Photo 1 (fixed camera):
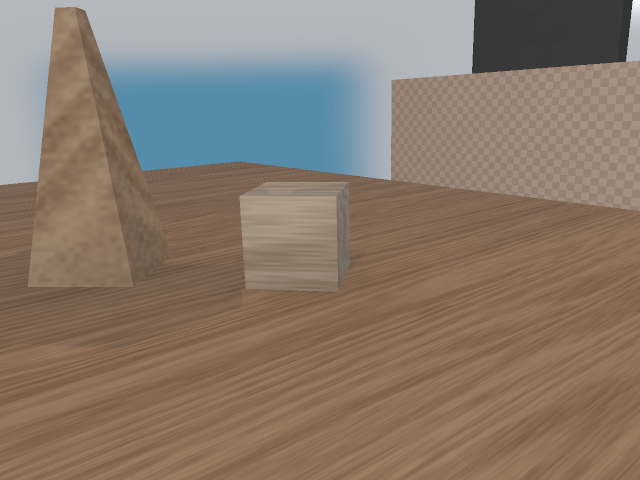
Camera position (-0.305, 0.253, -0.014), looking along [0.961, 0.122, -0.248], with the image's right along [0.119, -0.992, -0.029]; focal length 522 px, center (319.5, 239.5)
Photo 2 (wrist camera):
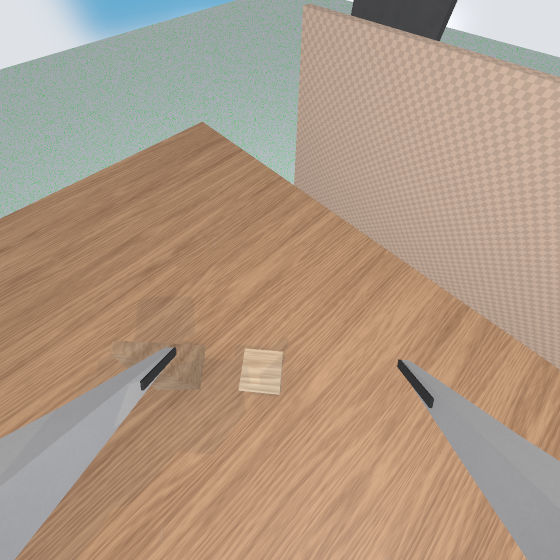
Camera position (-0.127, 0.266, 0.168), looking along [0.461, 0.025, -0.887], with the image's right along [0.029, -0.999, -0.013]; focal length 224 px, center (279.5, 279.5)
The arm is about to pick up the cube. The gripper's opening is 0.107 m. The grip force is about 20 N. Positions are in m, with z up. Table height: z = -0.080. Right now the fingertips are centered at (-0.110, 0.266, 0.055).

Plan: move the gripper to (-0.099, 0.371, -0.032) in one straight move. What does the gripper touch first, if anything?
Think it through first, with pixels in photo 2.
Path of the gripper's tip: (285, 356) to (163, 356)
Height above the table: 0.135 m to 0.048 m
After 0.056 m, a finger hits the wooden pyramid at (127, 356).
Answer: The wooden pyramid

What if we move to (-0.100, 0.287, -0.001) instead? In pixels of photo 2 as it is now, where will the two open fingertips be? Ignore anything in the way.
(183, 349) and (329, 357)

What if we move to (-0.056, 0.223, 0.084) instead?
(266, 227) and (495, 235)
